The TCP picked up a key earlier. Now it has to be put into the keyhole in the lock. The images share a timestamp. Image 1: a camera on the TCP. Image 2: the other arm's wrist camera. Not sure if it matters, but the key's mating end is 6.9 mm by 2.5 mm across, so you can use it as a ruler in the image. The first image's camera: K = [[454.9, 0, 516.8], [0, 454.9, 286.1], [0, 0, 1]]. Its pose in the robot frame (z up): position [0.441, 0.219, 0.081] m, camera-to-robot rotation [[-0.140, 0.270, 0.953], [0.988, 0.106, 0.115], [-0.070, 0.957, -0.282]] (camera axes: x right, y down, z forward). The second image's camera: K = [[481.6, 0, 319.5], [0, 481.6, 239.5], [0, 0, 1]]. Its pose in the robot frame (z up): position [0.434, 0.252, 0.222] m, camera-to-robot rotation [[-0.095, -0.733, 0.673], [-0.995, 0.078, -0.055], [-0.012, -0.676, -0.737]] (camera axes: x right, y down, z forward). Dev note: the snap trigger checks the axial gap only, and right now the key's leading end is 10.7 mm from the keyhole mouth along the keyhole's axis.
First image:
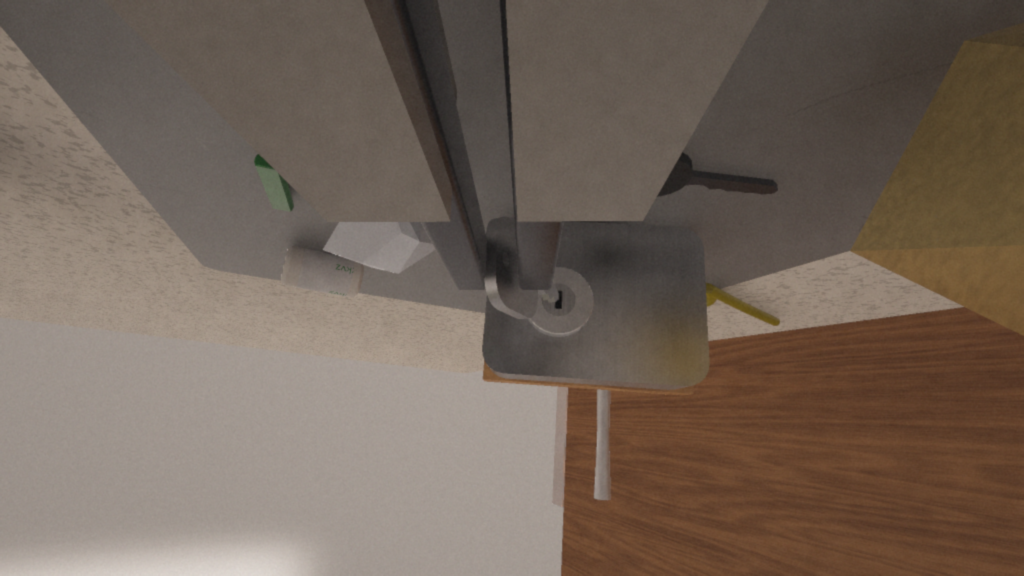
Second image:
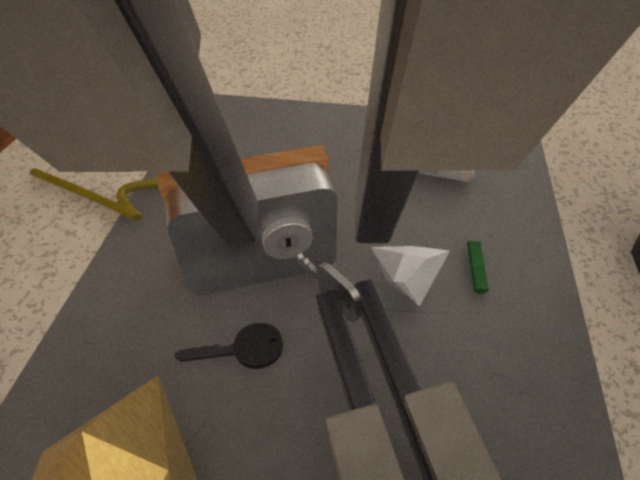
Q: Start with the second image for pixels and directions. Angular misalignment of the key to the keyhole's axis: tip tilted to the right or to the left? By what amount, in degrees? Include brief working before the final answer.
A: Tip at (296, 254)
30 mm back along its center line: (335, 290)
If it were straight, that would be at (310, 301)
The difference has a component of 27.4 px to the right
At about 2.13 px/mm, that's 27.4 / 2.13 = 12.9 mm
Its rear end leans asin(12.9 / 30) = 25° that way, so its tip points to the left
Answer: Left, 25°
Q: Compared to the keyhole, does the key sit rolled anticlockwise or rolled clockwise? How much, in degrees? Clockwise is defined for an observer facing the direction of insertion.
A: Anticlockwise, 4°
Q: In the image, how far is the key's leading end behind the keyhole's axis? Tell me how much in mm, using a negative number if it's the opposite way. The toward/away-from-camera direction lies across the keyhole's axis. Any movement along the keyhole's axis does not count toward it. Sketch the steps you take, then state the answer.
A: The second image: tip at (296, 254), keyhole at (288, 242)
The first image: tip at (555, 296), keyhole at (558, 299)
Let g be the gap along the axis, d the offset away from the second image's camera, and s the offset to the right in the second image
s ≈ 2.0 mm
In the second image it looks 6.9 mm out along the axis: 0.74 g + 0.67 d = 6.9
In the first image it looks 0.8 mm out along the axis: 0.26 g + 0.91 d - 0.31 s = 0.8
Solving: g = 10.7 mm, d = -1.5 mm
Answer: -1.5
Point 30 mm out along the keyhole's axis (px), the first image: (564, 275)
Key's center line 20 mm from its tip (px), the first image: (531, 280)
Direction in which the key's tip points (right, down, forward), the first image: [0.45, 0.27, 0.85]
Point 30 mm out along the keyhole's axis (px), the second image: (301, 286)
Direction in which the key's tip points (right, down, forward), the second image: [-0.65, -0.55, 0.53]
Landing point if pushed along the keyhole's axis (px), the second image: (291, 239)
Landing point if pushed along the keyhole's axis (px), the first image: (553, 304)
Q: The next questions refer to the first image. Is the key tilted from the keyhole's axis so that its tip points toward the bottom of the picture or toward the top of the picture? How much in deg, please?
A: Down, 1°
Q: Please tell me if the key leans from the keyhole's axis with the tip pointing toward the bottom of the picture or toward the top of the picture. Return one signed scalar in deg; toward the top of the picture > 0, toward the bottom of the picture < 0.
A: -1
